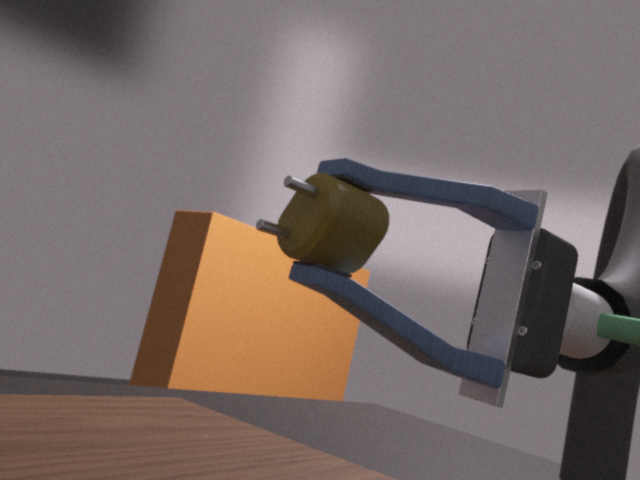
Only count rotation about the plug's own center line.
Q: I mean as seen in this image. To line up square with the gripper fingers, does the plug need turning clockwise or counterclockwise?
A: Counterclockwise
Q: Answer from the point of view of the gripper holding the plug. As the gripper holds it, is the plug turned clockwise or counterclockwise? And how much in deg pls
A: Counterclockwise, 30°
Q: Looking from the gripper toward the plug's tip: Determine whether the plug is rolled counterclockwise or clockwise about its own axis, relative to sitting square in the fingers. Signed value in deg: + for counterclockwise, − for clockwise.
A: +30
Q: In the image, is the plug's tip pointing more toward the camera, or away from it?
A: Toward
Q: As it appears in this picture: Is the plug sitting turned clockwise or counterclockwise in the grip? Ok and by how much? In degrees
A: Clockwise, 30°
